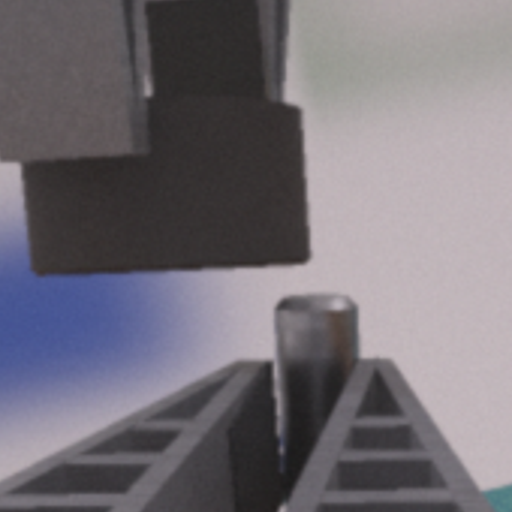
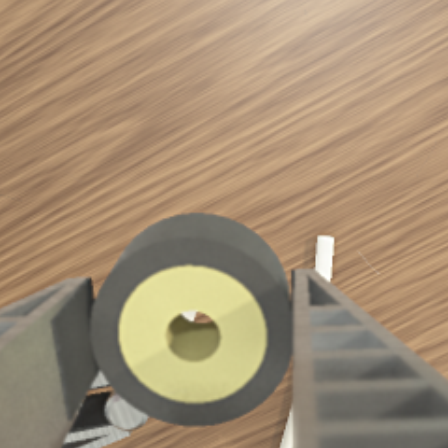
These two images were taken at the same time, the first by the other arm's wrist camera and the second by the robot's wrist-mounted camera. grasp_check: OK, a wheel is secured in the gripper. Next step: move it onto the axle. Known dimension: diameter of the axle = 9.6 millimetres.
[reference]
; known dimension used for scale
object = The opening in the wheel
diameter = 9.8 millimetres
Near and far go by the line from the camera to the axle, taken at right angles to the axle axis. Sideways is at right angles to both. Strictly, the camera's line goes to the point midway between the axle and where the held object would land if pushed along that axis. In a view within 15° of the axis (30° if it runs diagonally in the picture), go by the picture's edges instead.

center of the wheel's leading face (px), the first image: (175,270)
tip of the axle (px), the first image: (315,296)
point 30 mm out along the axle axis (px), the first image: (302,18)
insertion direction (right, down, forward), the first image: [0.02, 0.98, 0.22]
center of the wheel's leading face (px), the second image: (201,300)
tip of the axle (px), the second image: (125,414)
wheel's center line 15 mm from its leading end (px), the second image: (195,326)
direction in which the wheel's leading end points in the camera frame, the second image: [-0.05, -0.39, 0.92]
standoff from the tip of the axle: 1.5 mm
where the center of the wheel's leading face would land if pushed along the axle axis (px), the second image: (201,297)
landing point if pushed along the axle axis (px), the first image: (175,282)
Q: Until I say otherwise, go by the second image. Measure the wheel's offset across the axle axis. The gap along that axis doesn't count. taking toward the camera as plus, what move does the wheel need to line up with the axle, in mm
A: -32.3 mm
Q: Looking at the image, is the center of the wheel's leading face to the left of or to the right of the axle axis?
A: right
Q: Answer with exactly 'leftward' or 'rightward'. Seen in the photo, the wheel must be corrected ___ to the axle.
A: leftward
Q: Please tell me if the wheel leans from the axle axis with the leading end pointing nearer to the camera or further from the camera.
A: further
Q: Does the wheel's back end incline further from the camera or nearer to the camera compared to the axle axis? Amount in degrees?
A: 3.0 degrees nearer
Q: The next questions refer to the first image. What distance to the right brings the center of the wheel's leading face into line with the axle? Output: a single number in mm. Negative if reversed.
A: 16.7
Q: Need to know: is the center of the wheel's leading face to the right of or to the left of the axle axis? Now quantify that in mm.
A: 16.7 mm left
